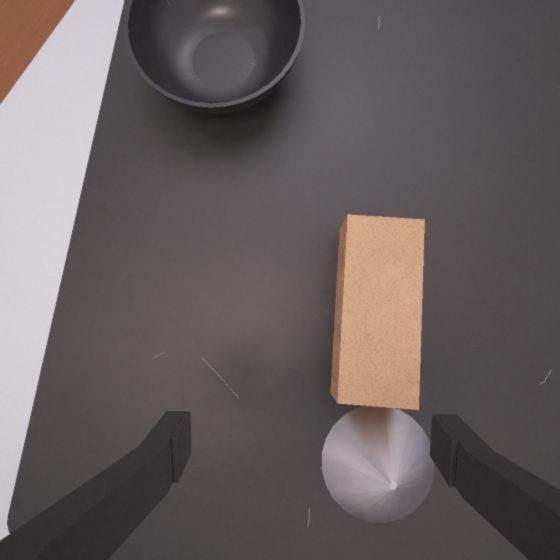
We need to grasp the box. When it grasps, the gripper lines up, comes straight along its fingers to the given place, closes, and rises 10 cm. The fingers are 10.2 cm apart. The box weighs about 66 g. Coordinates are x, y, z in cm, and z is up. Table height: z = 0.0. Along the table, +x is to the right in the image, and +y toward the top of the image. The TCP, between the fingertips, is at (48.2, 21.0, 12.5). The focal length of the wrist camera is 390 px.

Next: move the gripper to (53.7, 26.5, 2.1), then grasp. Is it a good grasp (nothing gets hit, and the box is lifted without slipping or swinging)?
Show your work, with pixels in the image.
Open fingertips: (306, 311) and (451, 312)
Their height above the table: 2.1 cm
Way in: clear.
The fingers overlap it by 2.3 cm from their tips.
Width at the pads: 5.2 cm
Once gripped, the pads press on it head-on.
Weight: about 66 g
Center of mass: (375, 310)
The pads can hold that.
Answer: Yes

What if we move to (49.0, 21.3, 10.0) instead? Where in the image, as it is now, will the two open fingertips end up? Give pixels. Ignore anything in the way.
(219, 411) and (426, 413)

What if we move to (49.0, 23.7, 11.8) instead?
(212, 365) and (437, 367)
